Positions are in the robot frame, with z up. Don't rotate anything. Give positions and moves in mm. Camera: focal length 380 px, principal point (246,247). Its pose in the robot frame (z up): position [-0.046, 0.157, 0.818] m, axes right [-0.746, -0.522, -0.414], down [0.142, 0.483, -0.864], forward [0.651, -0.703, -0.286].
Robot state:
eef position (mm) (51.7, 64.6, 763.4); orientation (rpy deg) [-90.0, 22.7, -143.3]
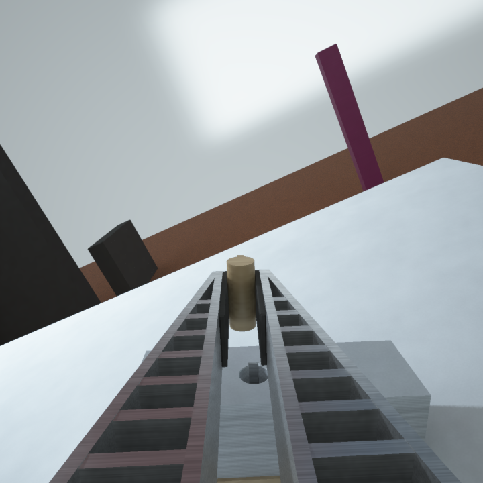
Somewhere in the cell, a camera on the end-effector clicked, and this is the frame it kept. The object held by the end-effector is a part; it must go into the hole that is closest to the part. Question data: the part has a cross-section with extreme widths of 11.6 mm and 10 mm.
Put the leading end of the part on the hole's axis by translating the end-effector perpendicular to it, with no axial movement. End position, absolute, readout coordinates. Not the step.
(47.6, 64.5, 762.0)
